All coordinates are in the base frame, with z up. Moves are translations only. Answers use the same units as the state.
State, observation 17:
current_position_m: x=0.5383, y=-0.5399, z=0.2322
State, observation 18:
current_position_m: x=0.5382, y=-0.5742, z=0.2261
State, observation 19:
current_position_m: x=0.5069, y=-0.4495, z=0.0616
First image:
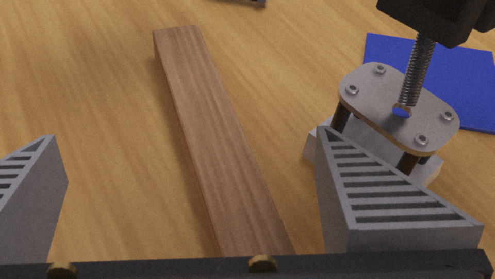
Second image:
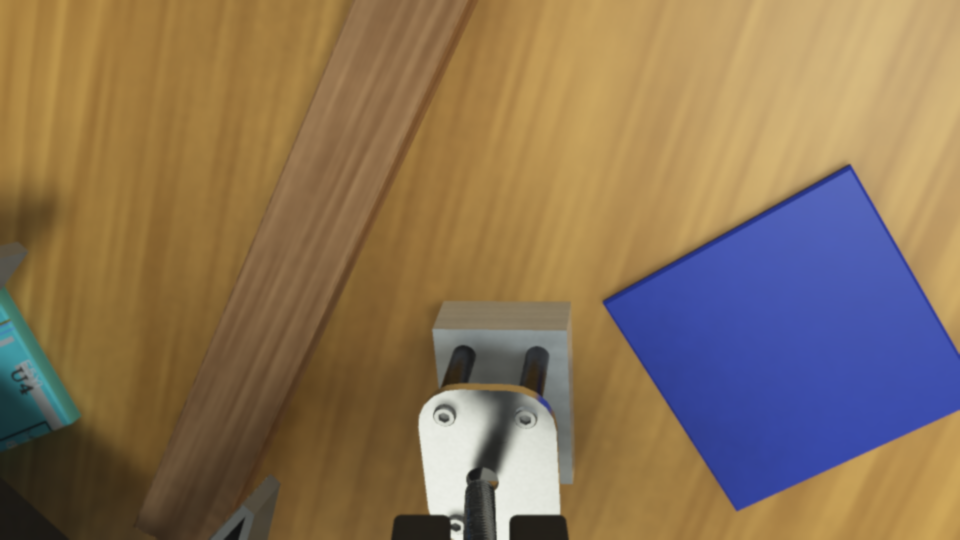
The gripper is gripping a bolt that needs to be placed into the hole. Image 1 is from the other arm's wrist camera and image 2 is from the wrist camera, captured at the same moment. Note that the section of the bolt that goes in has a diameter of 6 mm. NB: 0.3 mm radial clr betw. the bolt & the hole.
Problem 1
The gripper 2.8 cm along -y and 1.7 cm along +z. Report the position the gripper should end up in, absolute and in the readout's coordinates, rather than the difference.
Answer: x=0.5069, y=-0.4775, z=0.0786
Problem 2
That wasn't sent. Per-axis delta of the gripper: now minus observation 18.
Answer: x=-0.0313, y=0.1247, z=-0.1645
